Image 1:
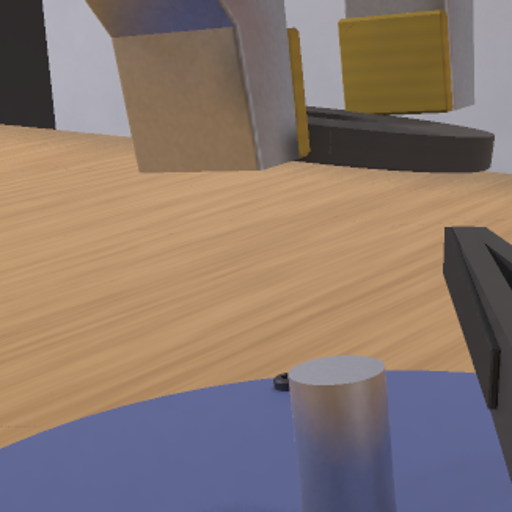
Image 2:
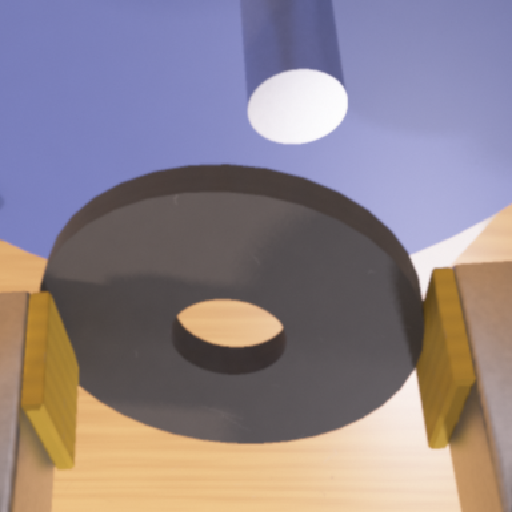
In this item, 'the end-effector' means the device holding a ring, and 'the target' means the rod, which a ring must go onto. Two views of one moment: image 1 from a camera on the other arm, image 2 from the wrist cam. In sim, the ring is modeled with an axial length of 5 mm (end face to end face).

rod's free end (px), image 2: (297, 108)
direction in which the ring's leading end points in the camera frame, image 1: [-0.10, 0.97, 0.22]
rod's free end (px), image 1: (336, 369)
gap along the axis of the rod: 28.9 mm
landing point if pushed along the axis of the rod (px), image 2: (222, 136)
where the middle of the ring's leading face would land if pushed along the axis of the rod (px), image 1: (343, 346)
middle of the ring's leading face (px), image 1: (325, 149)
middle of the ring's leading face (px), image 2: (231, 310)

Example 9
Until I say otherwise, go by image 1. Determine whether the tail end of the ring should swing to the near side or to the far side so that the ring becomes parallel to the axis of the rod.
near side
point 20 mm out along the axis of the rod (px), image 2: (310, 226)

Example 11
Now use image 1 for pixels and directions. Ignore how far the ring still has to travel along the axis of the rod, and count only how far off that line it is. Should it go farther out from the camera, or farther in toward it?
Farther in toward the camera, 11.1 mm.

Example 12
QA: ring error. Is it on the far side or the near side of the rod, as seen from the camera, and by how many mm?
Far side, 11.1 mm

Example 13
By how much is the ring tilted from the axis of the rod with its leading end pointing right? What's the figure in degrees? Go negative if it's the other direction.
-11

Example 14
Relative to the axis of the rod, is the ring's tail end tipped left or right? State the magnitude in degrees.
11° right
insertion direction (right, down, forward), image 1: [0.09, 0.96, 0.25]

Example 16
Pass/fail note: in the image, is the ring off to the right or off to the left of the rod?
Off to the right

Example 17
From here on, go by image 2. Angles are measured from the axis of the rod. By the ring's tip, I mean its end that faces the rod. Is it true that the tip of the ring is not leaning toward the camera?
Yes

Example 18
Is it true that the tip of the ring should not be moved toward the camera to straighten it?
No
